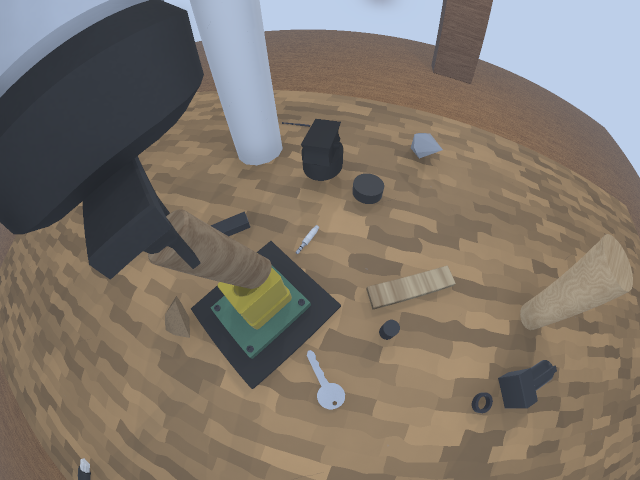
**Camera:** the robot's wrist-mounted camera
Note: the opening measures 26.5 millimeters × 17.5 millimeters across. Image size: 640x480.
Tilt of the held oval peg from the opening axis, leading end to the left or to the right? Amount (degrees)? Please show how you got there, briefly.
Leading end at (257, 273)
50 mm back along its center line: (222, 259)
If it were straight, that would be at (236, 236)
The difference has a component of 11.7 px to the left
At about 1.65 px/mm, that's 11.7 / 1.65 = 7.1 mm
Its back end leans asin(7.1 / 50) = 8° that way, so its leading end points to the right
=> right, 8°
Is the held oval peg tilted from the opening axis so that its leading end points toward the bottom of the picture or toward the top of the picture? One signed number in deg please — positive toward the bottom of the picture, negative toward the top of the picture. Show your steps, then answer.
Leading end at (257, 273)
50 mm back along its center line: (222, 259)
If it were straight, that would be at (236, 236)
The difference has a component of 21.5 px toward the bottom of the picture
At about 1.61 px/mm, that's 21.5 / 1.61 = 13.4 mm
Its back end leans asin(13.4 / 50) = 16° that way, so its leading end points toward the top of the picture
=> -16
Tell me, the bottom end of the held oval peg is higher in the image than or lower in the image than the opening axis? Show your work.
Leading end at (257, 273), opening at (248, 281)
Gap along the axis ≈ 4.1 mm
Pushed straight in, it lands at (259, 275)
Its miss has a component of 5.9 px toward the top of the picture
Scale that way ≈ 1.25 px/mm
Offset = 5.9 / 1.25 = 4.7 mm
=> higher
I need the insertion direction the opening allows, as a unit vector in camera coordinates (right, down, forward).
[0.03, 0.53, 0.85]
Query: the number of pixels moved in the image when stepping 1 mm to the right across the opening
1.3
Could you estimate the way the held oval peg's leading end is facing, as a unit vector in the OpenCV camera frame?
[0.17, 0.27, 0.95]
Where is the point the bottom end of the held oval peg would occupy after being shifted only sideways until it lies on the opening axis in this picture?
(246, 279)
